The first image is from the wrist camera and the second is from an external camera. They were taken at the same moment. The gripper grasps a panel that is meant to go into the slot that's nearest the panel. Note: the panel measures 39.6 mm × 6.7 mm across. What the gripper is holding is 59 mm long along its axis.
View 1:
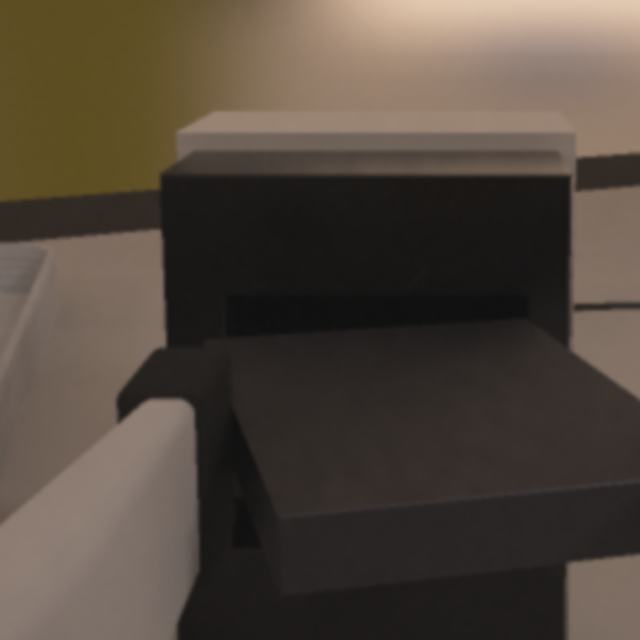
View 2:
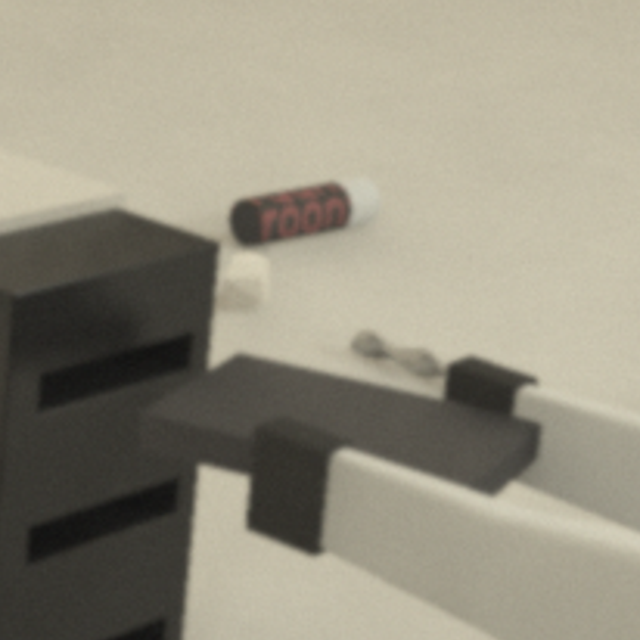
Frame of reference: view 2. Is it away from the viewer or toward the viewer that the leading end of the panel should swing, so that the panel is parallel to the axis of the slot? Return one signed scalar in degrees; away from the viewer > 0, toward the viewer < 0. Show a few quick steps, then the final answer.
If it were straight, the panel would be seen about 53° from end-on
It's seen about 67° from end-on
Its rear end leans 67 - 53 = 14° away from the viewer, so its leading end points toward the viewer
Final answer: 14

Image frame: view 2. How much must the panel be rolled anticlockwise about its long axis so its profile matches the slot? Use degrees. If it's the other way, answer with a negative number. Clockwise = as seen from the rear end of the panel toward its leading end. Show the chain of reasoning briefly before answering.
Across its leading end, its midline runs from (186, 416) to (190, 380)
Matched to the slot, that would run from (186, 416) to (190, 380)
So it's rolled about 0°
Final answer: 0

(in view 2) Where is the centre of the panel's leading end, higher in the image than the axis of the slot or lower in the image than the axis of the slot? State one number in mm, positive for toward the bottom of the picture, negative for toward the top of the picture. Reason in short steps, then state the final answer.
Leading end at (188, 398), slot at (117, 372)
Gap along the axis ≈ 16.6 mm
Pushed straight in, it lands at (118, 372)
Its miss has a component of 0.7 px toward the top of the picture
Scale that way ≈ 5.63 px/mm
Offset = 0.7 / 5.63 = 0.1 mm
Final answer: -0.1
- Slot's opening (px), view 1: (376, 322)
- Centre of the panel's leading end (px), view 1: (369, 355)
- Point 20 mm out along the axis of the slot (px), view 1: (366, 363)
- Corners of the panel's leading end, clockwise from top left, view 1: (204, 339), (525, 318), (524, 370), (205, 394)
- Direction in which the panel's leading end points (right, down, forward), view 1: [-0.27, -0.17, 0.95]
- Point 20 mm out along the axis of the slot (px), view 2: (202, 404)
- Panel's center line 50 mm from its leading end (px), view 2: (455, 462)
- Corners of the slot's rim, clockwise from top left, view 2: (40, 375), (193, 332), (190, 369), (37, 414)
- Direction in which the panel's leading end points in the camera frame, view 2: [-0.90, -0.21, 0.37]
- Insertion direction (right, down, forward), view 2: [-0.76, -0.28, 0.59]
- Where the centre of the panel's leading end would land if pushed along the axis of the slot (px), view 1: (377, 322)
